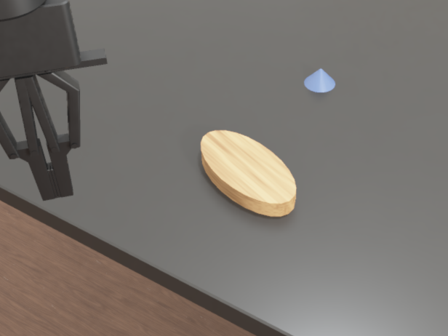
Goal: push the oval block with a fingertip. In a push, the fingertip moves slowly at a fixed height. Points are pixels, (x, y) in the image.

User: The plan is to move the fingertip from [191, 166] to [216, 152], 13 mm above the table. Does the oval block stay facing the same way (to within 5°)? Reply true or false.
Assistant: false
